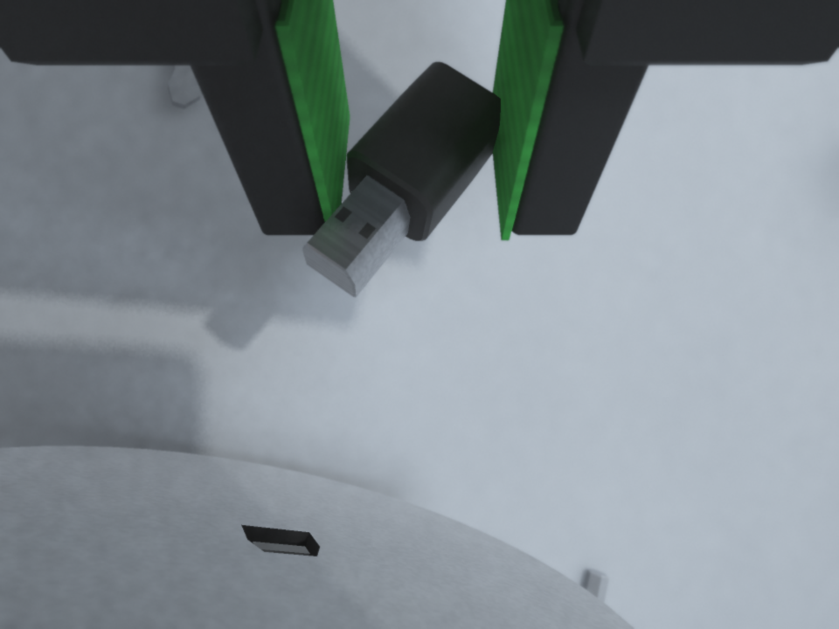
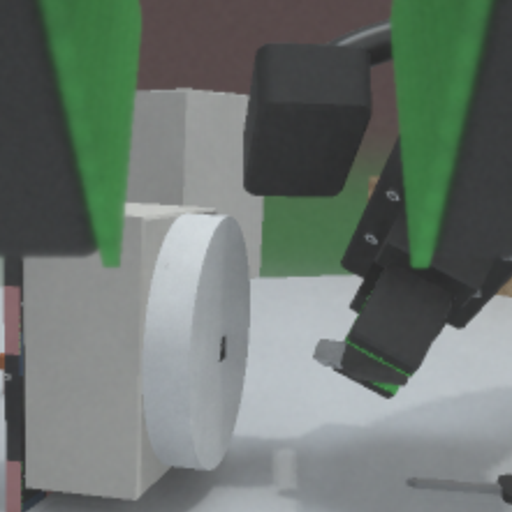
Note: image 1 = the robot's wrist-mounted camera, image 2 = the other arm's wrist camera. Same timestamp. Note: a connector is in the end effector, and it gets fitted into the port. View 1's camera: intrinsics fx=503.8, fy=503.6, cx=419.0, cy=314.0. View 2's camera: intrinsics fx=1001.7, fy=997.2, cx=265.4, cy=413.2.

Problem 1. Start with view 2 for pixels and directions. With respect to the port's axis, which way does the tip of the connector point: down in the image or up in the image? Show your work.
Tip at (320, 351)
20 mm back along its center line: (373, 360)
If it were straight, that would be at (381, 356)
The difference has a component of 4.0 px down in the image
At about 3.09 px/mm, that's 4.0 / 3.09 = 1.3 mm
Its rear end leans asin(1.3 / 20) = 4° that way, so its tip points up in the image
So: up
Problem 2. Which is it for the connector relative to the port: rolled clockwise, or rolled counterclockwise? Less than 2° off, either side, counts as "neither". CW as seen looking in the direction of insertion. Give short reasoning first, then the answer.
Across its tip, its midline runs from (317, 361) to (323, 341)
Matched to the port, that would run from (320, 362) to (321, 340)
So it's rolled about 27° clockwise
So: clockwise
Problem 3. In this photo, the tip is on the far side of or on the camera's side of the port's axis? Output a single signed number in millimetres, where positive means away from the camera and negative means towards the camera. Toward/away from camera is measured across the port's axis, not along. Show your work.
View 2: tip at (320, 351), port at (223, 348)
View 1: tip at (327, 270), port at (283, 540)
Let g be the gap along the axis, d the offset away from view 2's camera, and s the offset downward in view 2
s ≈ -1.7 mm
In view 2 it looks 32.2 mm out along the axis: 0.97 g + 0.23 d = 32.2
In view 1 it looks -3.7 mm across the axis (right is positive): -0.99 d - 0.13 s = -3.7
Solving: g = 32.3 mm, d = 4.0 mm
So: 4.0
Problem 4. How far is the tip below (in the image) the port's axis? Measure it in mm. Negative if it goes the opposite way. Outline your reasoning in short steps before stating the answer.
Tip at (320, 351), port at (223, 348)
Gap along the axis ≈ 32.1 mm
Pushed straight in, it lands at (226, 343)
Its miss has a component of 5.1 px up in the image
Scale that way ≈ 2.99 px/mm
Offset = 5.1 / 2.99 = 1.7 mm
So: -1.7
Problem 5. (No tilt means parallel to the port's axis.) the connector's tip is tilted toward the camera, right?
no
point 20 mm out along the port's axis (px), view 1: (330, 374)
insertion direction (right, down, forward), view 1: [-0.25, 0.96, -0.15]
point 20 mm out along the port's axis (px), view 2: (282, 353)
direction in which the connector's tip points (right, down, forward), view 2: [-0.82, -0.17, 0.54]
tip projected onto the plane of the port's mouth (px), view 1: (248, 540)
